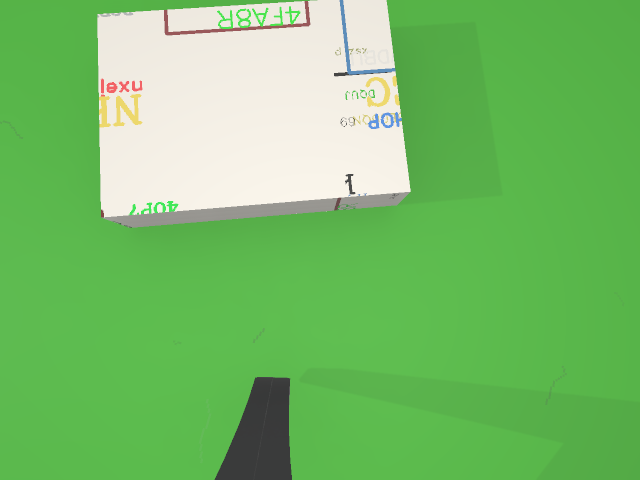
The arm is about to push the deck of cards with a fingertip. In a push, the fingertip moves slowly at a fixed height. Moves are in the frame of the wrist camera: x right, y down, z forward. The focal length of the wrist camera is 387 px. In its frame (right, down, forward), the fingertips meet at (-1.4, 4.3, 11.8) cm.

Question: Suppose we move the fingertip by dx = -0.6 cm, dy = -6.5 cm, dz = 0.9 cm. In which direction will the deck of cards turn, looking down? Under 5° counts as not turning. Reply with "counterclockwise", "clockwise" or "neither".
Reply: neither

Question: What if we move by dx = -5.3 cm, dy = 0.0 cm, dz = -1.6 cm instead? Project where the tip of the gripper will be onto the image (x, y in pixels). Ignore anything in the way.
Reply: (62, 404)

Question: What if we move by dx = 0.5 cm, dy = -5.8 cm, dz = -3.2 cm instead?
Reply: (278, 172)

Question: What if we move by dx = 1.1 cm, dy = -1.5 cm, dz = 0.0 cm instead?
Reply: (309, 331)

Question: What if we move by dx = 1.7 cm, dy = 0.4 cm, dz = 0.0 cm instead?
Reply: (330, 394)

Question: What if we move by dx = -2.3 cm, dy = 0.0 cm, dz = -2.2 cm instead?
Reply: (168, 414)

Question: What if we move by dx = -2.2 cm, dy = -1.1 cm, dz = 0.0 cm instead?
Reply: (199, 344)

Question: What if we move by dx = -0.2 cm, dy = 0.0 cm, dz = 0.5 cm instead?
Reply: (269, 376)
